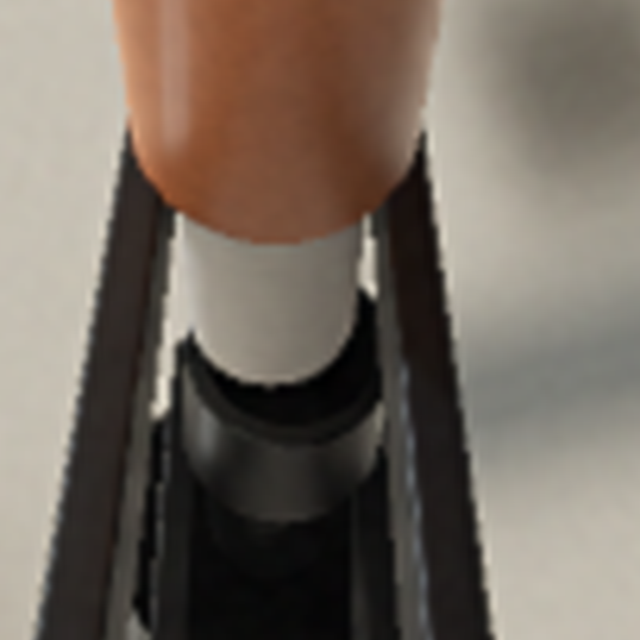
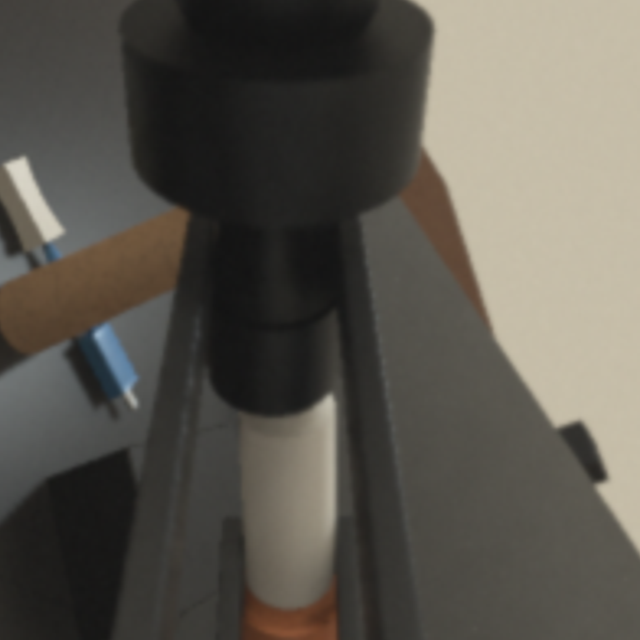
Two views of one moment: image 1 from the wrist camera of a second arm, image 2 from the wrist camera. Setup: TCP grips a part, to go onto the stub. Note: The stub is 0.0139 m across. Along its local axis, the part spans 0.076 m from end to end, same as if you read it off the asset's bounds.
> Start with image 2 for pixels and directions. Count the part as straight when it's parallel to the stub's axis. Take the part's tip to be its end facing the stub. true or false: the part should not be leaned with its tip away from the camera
true
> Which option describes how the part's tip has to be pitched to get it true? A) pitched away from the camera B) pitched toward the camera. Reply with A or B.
B
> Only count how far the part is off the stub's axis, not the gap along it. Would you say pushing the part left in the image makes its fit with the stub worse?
Yes
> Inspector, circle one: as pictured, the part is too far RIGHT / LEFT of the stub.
Left
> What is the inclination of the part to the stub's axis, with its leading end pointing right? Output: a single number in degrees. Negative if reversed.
-2
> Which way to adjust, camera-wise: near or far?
Far.
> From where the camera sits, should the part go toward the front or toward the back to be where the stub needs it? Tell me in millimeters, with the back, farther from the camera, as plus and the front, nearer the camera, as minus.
+1 mm
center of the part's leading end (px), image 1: (290, 347)
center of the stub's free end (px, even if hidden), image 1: (271, 311)
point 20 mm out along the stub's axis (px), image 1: (270, 389)
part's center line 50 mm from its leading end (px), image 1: (264, 574)
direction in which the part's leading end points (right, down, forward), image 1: [0.08, -0.67, -0.74]
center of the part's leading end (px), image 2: (273, 367)
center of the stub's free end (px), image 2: (286, 394)
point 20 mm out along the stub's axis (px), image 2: (283, 270)
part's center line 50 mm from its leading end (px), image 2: (277, 29)
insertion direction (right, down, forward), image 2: [0.01, 0.94, 0.34]
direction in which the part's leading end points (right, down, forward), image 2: [-0.03, 0.87, 0.49]
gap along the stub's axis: 5 mm
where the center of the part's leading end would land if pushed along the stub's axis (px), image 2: (274, 399)
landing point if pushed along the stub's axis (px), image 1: (291, 324)
